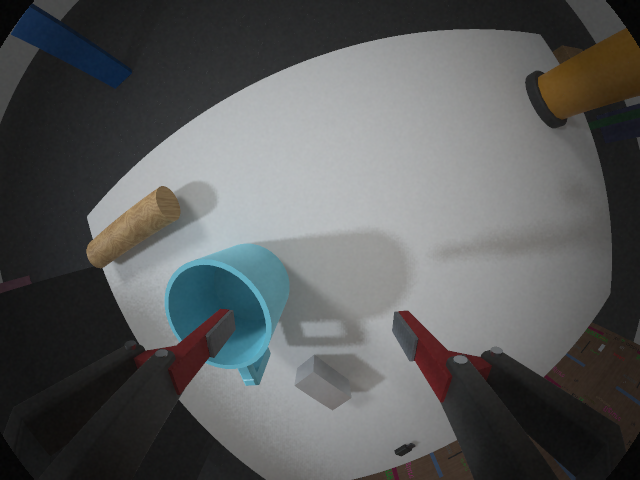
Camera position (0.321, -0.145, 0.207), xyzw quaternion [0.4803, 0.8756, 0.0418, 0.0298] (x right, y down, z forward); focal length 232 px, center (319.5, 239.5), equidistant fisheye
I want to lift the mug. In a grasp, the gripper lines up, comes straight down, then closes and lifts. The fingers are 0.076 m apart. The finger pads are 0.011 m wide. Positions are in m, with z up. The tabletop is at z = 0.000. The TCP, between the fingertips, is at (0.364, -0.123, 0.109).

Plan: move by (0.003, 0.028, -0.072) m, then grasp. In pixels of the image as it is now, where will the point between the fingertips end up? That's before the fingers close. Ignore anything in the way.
(344, 302)

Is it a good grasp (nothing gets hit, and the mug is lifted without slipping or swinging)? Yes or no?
No
